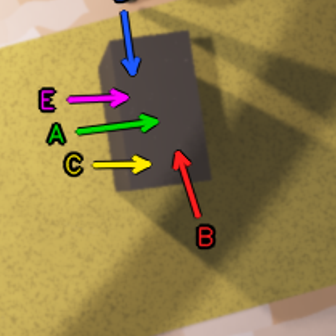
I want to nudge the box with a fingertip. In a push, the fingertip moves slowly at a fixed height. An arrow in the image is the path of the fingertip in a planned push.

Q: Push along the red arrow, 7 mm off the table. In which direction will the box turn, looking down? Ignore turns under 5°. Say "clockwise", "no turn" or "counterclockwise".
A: counterclockwise
